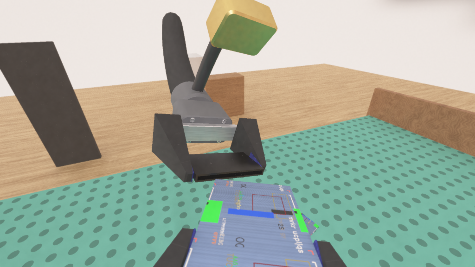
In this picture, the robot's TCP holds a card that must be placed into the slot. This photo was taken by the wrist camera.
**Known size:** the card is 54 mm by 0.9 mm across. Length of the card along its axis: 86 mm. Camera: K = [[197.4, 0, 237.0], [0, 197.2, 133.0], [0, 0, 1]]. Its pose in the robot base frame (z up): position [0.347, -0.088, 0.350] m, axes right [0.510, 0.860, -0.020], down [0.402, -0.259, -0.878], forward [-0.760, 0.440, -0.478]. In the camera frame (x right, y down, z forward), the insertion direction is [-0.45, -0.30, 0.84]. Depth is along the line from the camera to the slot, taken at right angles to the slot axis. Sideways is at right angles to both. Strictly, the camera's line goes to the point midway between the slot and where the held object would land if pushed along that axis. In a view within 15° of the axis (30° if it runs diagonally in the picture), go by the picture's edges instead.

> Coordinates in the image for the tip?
[252, 182]
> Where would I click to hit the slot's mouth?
[232, 174]
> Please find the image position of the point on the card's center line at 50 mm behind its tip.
[253, 232]
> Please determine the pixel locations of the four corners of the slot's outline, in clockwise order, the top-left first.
[197, 176], [262, 170], [261, 173], [197, 180]
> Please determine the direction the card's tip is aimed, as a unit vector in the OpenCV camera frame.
[0.06, -0.23, 0.97]
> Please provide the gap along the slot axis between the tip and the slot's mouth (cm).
1.6 cm
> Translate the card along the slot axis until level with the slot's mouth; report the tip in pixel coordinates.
[241, 172]
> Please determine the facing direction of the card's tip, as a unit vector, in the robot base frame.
[-0.80, 0.54, -0.26]
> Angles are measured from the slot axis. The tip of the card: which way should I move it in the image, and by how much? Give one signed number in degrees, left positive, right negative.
20°
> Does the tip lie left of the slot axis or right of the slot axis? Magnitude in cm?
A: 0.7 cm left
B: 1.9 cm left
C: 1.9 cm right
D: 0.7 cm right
D
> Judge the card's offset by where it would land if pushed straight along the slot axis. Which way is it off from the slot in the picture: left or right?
Right
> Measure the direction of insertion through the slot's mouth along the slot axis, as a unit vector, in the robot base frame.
[-0.99, 0.06, -0.13]
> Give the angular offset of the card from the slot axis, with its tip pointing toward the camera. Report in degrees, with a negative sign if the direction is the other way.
-24
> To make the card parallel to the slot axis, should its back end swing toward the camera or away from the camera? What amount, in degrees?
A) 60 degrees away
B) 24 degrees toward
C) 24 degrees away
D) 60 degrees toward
C
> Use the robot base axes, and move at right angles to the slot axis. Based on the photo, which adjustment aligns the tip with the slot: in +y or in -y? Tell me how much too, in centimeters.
-y, 0.8 cm
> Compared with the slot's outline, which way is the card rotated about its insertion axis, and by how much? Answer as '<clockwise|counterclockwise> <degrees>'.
counterclockwise 4
